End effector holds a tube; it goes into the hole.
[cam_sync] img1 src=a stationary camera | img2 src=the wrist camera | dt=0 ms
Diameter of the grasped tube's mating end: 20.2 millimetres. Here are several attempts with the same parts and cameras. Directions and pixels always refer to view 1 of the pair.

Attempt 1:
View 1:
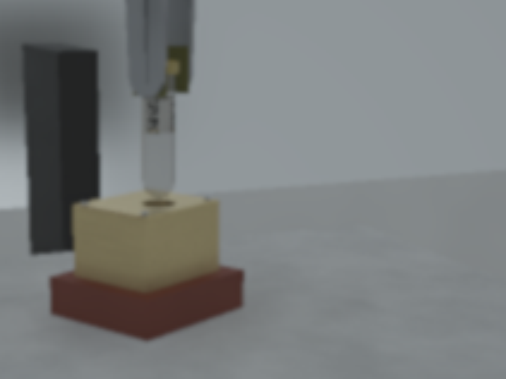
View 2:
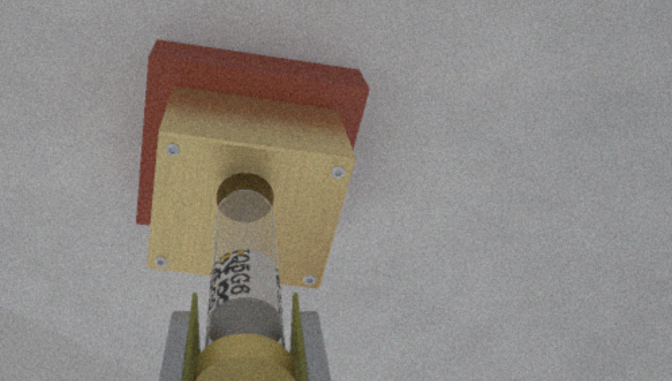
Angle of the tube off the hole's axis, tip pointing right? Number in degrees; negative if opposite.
0
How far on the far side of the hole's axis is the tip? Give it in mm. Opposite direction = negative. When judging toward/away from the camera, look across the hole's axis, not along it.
0.0
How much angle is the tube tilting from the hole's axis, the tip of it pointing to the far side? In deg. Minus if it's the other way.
0
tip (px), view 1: [158, 197]
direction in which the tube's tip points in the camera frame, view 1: [0.01, 0.96, 0.27]

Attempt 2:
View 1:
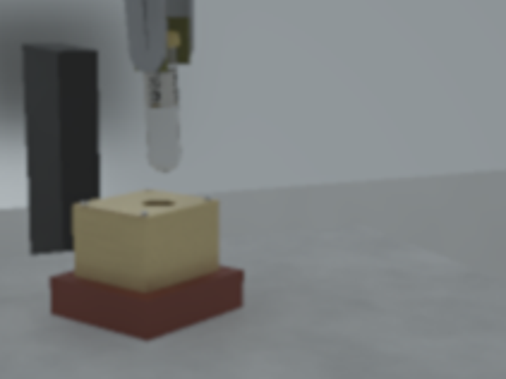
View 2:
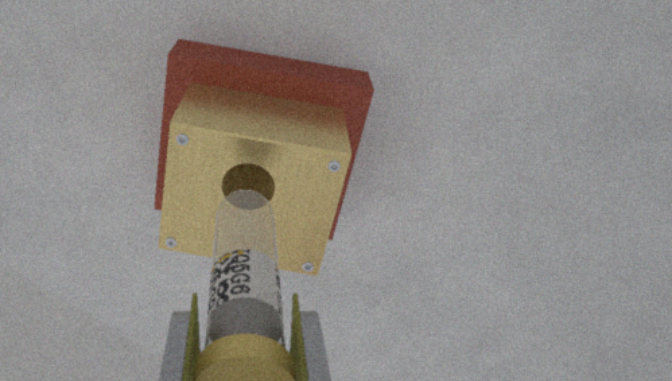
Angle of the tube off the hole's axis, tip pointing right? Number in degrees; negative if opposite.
3
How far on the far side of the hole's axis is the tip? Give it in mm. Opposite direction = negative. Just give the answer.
-3.1
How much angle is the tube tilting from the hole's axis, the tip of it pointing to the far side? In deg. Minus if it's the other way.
4
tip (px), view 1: [165, 171]
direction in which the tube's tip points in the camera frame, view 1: [0.06, 0.94, 0.34]

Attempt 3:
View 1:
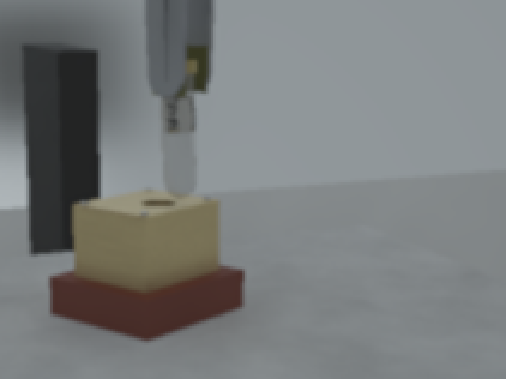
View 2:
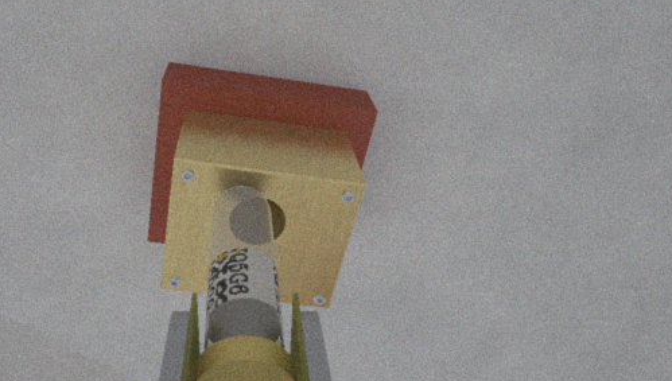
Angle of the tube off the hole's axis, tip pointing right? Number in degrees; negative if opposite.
2
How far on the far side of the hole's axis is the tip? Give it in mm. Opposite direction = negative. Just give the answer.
-1.4
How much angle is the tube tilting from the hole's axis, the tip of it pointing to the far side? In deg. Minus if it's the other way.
0
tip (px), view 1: [180, 197]
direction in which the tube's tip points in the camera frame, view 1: [0.04, 0.96, 0.27]

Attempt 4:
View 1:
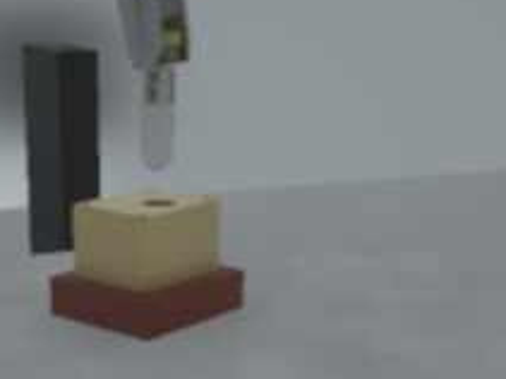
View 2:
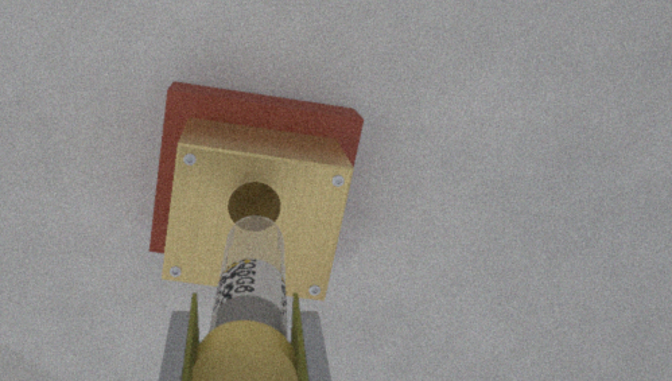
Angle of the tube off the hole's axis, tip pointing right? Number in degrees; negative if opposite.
-2
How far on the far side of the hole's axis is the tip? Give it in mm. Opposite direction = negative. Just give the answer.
0.8
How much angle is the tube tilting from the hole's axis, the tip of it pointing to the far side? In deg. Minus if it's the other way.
-3
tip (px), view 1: [155, 170]
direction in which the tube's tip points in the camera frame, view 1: [-0.02, 0.97, 0.23]

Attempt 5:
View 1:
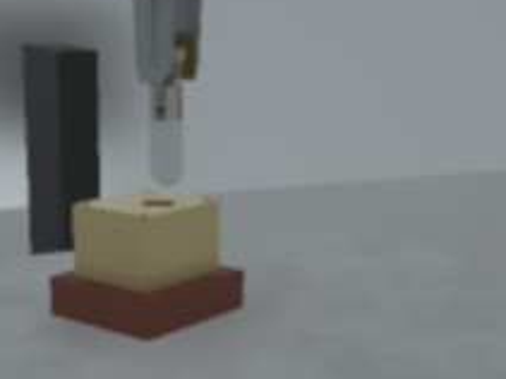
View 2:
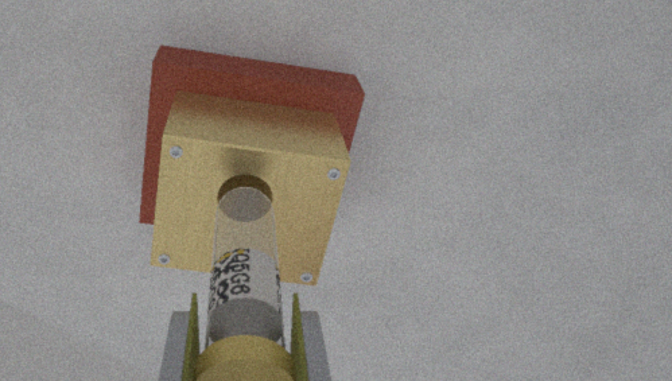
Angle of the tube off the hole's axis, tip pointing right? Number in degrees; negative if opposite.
1
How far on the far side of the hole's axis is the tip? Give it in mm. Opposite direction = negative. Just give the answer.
-3.3
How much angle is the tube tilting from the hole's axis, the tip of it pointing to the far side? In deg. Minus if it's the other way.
-1
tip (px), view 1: [167, 186]
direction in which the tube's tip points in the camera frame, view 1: [0.03, 0.96, 0.26]

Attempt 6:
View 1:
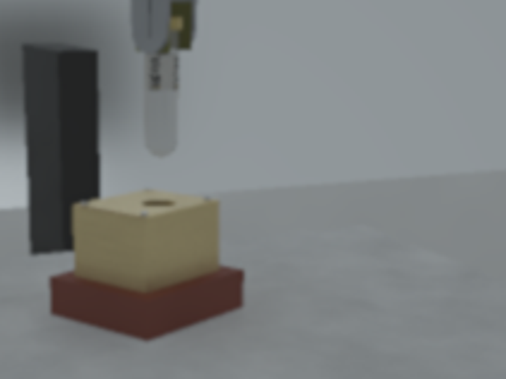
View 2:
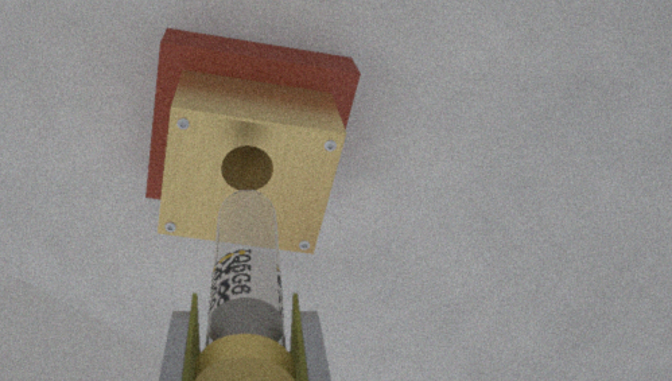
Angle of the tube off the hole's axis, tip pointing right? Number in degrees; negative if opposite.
0
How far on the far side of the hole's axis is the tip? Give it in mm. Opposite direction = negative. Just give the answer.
-1.0
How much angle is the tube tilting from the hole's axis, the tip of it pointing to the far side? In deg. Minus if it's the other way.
-1
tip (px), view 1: [161, 156]
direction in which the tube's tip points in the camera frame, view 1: [0.01, 0.96, 0.27]
